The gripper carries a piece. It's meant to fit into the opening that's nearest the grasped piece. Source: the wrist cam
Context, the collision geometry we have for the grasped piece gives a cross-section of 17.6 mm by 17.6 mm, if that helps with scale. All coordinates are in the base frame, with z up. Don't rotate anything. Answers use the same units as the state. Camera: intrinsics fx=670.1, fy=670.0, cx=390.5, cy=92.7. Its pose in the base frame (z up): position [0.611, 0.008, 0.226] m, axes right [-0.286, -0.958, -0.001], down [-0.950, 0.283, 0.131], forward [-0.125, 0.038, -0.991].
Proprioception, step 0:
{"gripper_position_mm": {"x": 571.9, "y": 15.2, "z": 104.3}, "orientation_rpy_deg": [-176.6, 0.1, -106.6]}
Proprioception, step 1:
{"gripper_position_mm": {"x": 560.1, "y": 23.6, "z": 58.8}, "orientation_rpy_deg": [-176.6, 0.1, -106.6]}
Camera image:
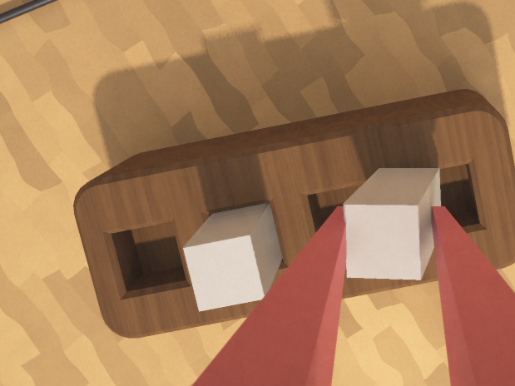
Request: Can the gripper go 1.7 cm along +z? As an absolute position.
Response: {"x": 560.1, "y": 23.6, "z": 75.8}
